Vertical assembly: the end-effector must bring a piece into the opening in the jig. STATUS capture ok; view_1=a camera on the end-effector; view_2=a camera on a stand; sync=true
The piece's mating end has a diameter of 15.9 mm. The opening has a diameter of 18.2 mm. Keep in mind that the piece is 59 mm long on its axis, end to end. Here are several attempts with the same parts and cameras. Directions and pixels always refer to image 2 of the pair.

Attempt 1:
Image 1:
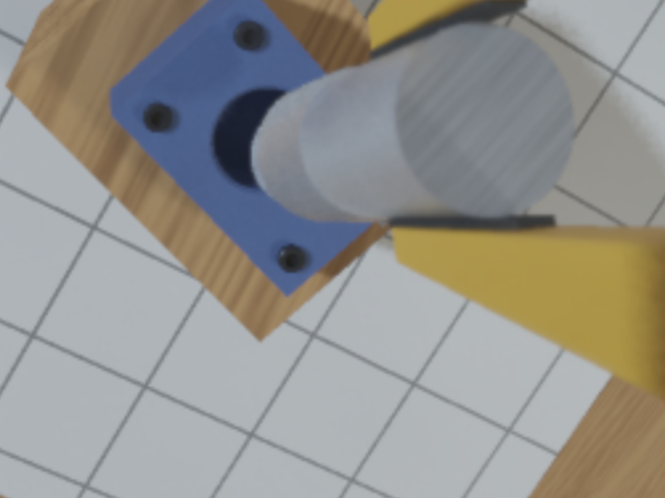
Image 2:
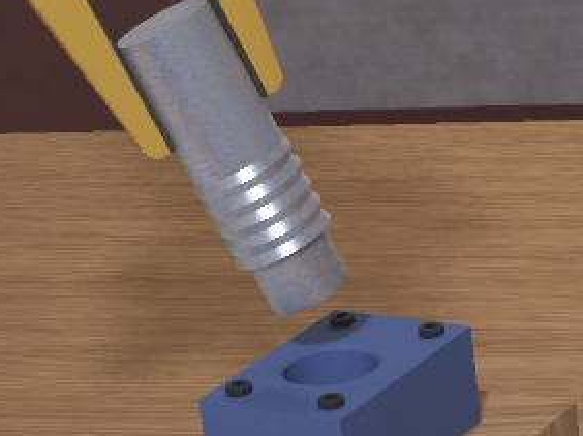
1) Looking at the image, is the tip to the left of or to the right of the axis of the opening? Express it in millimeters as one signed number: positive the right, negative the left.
-2
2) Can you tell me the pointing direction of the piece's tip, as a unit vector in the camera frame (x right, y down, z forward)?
[0.45, 0.84, 0.30]

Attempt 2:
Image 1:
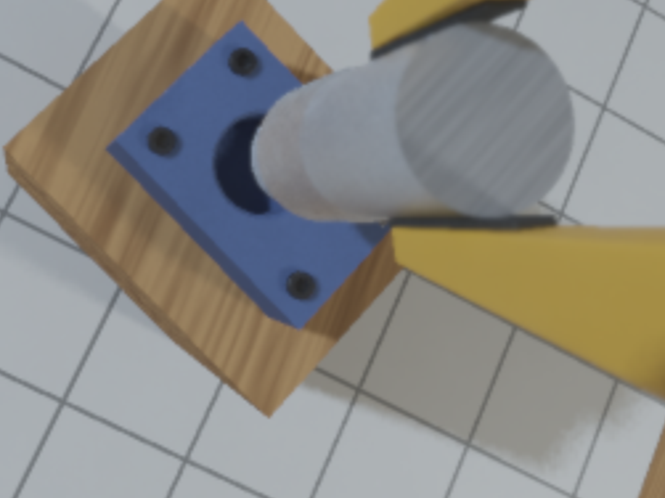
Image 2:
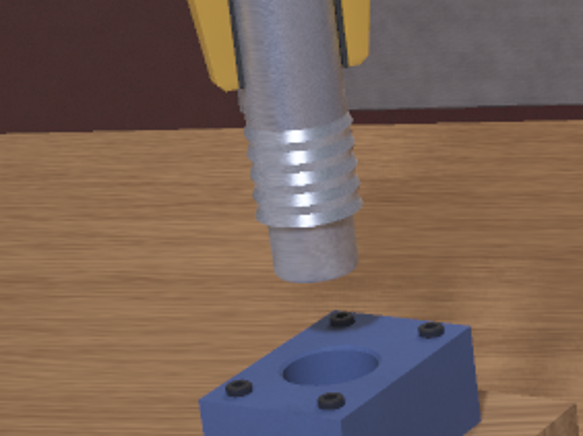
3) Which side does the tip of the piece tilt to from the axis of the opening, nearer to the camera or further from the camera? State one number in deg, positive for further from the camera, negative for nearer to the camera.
0.0
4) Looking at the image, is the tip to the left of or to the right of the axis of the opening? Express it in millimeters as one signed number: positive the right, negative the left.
0
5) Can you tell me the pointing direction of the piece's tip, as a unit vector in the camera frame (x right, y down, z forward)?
[0.11, 0.94, 0.34]
